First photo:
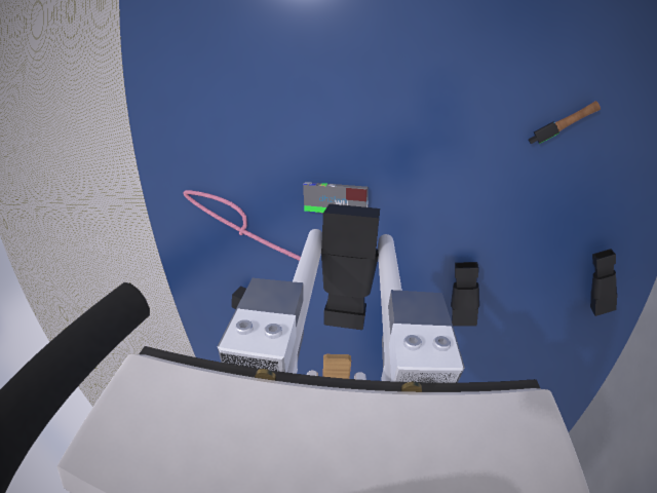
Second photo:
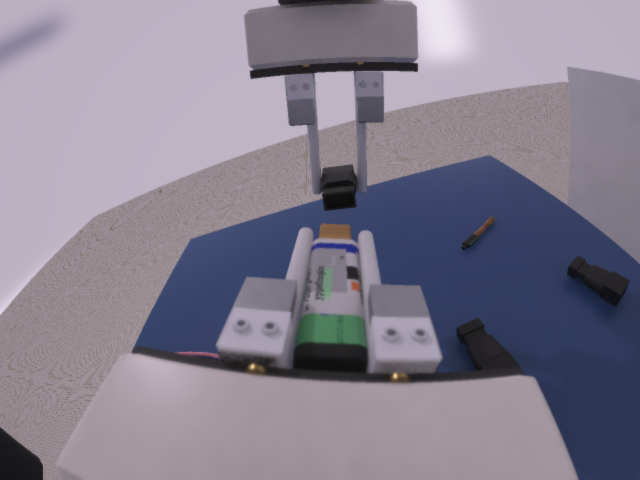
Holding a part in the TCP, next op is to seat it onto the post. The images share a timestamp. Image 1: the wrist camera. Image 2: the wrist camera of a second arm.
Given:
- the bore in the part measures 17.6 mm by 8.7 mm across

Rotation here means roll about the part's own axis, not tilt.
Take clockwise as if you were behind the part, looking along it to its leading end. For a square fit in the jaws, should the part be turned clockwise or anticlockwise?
anticlockwise

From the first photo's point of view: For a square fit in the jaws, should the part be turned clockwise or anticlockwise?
anticlockwise
